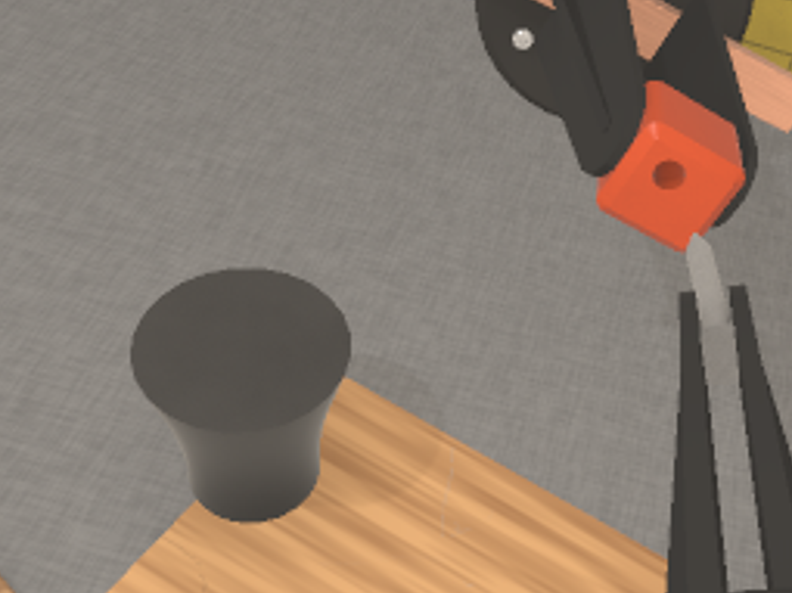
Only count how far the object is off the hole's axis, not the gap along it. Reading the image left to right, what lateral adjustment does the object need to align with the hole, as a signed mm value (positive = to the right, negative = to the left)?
-3.6 mm
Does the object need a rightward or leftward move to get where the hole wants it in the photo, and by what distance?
Leftward, 3.6 mm
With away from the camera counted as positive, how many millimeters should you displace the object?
1.1 mm
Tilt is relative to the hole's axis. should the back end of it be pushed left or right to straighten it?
left
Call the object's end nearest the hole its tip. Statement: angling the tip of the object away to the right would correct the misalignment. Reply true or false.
true
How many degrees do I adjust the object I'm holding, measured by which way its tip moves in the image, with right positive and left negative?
3°
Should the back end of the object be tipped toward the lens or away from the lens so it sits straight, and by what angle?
Away from the lens, 4°
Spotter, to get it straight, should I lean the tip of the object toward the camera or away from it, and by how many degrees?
Toward the camera, 4°
